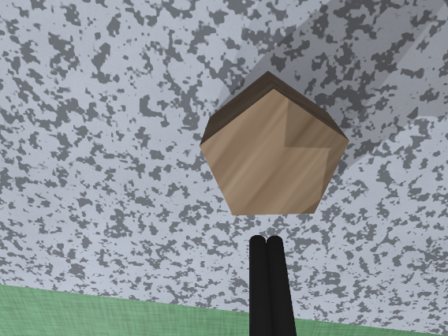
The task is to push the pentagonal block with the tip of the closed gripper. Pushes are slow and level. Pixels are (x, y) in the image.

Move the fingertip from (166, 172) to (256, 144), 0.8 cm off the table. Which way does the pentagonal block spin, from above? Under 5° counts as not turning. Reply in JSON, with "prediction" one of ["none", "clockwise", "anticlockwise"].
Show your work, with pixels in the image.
In the image, it goes mostly right.
The center of mass is at (270, 147). Projected to the push's height, it's at (269, 140).
The push's line passes through the center of mass.
Pushing right, through the center of mass, slides it with almost no turn.
Answer: {"prediction": "none"}
